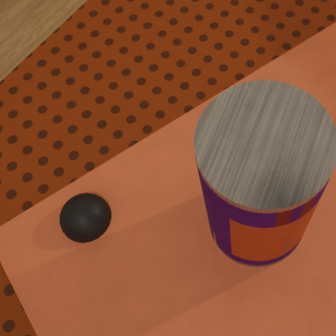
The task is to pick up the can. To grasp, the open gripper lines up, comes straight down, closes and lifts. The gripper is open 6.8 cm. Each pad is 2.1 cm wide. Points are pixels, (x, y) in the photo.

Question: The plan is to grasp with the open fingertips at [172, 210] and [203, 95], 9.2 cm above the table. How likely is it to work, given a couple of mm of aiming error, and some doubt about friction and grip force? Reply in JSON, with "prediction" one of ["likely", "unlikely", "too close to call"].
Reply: {"prediction": "unlikely"}
